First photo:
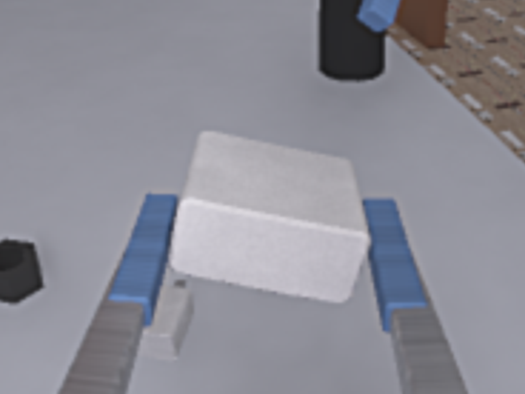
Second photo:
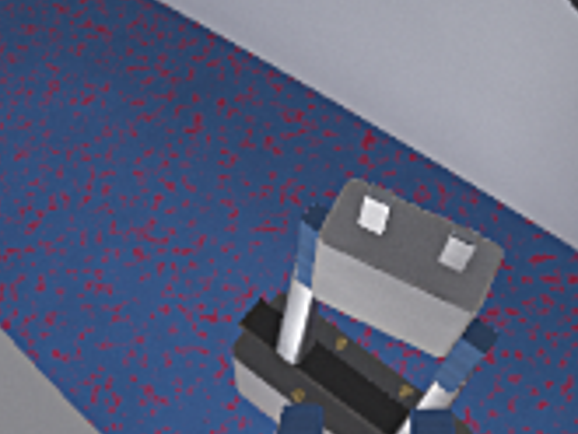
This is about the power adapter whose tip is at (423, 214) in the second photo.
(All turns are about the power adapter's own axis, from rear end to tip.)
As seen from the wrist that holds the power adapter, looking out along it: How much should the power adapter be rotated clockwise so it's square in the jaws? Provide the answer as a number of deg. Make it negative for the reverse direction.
-12
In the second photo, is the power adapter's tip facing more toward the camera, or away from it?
Toward
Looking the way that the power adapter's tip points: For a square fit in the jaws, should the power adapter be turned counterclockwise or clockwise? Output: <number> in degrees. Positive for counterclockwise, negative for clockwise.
12
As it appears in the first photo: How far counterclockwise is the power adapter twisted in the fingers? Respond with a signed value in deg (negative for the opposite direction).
-12
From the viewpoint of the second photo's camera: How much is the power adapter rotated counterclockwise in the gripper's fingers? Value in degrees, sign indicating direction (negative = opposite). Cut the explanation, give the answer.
12
